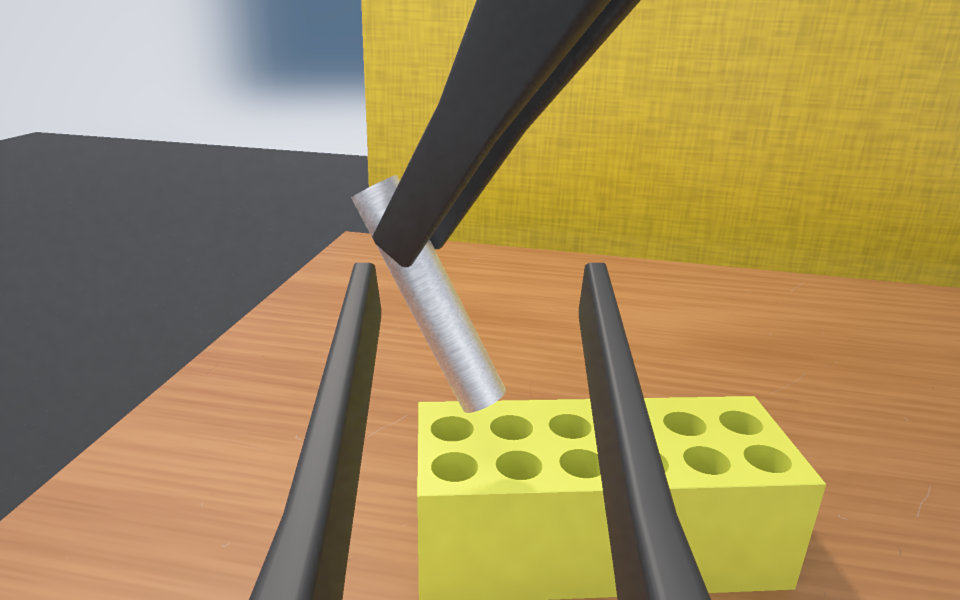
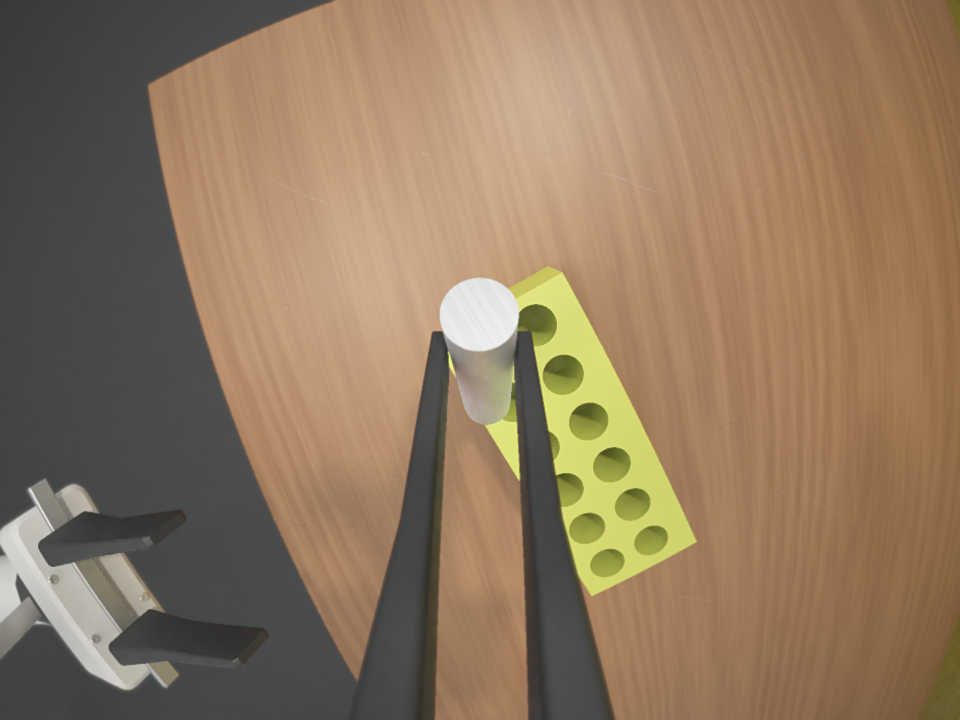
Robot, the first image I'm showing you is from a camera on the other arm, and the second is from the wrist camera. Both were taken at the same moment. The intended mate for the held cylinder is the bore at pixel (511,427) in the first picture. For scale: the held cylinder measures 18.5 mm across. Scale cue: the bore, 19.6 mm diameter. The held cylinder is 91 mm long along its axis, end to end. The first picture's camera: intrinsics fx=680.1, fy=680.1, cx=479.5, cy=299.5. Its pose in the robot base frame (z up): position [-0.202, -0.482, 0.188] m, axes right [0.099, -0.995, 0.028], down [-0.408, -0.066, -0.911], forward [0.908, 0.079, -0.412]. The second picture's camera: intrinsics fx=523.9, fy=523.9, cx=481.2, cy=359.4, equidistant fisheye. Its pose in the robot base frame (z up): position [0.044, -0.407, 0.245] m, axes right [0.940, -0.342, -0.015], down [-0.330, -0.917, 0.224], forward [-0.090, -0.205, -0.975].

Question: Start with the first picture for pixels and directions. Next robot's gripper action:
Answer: Tilt the held cylinder's back end 29° to the right and 12° nearer to the camera, pivoting on its tip. Move the held cylinder 11.7 mm to the right and 33.5 mm further from the camera. Then push it straight in.
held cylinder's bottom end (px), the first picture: (484, 399)
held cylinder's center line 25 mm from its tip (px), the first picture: (455, 343)
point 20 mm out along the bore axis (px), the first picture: (513, 389)
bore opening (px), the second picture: (563, 374)
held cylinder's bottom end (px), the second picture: (487, 402)
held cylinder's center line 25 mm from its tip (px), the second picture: (485, 386)
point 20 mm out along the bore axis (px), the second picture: (569, 386)
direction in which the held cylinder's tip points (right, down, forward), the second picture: [0.03, 0.30, 0.95]
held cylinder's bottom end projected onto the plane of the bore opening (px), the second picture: (487, 379)
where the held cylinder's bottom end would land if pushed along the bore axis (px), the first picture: (481, 473)
